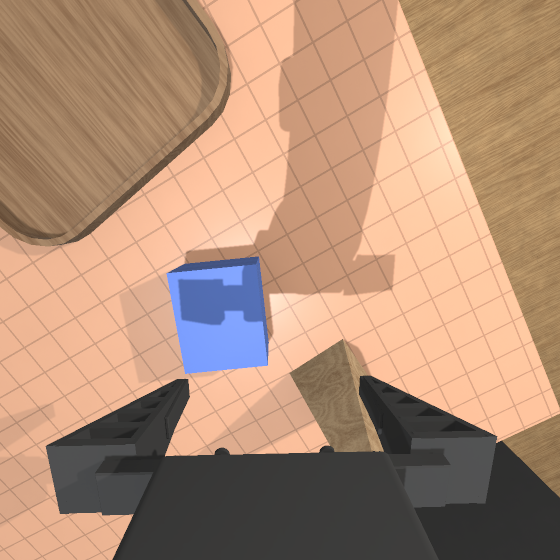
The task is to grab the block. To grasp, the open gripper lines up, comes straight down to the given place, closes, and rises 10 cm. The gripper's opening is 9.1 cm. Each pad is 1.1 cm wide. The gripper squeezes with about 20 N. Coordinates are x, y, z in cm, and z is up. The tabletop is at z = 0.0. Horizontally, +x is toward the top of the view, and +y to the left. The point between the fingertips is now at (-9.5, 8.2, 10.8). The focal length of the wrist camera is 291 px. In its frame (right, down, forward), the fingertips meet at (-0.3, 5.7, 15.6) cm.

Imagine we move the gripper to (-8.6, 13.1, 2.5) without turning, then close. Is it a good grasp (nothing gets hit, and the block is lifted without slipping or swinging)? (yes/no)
yes

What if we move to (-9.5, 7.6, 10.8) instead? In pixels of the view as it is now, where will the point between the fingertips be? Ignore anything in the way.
(285, 386)

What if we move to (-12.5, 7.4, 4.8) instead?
(285, 376)
